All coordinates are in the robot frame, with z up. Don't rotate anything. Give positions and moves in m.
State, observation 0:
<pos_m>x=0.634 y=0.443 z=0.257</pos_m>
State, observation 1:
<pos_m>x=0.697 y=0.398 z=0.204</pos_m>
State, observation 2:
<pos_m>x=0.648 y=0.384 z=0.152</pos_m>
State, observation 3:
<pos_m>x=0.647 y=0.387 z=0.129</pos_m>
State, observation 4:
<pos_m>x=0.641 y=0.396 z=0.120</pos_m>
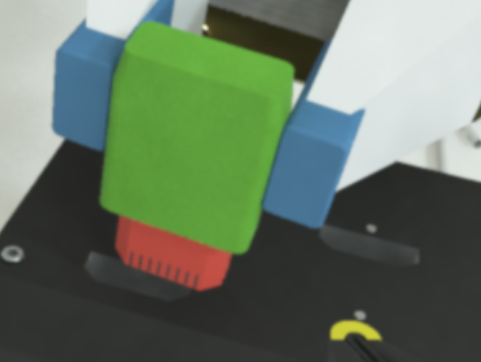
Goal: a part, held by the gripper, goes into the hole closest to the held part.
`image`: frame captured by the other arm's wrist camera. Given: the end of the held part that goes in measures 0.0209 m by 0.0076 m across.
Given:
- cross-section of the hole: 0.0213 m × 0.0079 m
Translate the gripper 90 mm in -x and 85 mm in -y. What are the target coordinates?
x=0.551 y=0.311 z=0.120
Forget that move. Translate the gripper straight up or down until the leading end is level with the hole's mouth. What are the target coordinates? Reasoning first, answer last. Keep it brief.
Now at x=0.641 y=0.396 z=0.120
Move by x=0.000 y=0.000 z=-0.007
x: 0.641 + 0.000 = 0.641
y: 0.396 + 0.000 = 0.396
z: 0.120 - 0.007 = 0.113
=> x=0.641 y=0.396 z=0.113
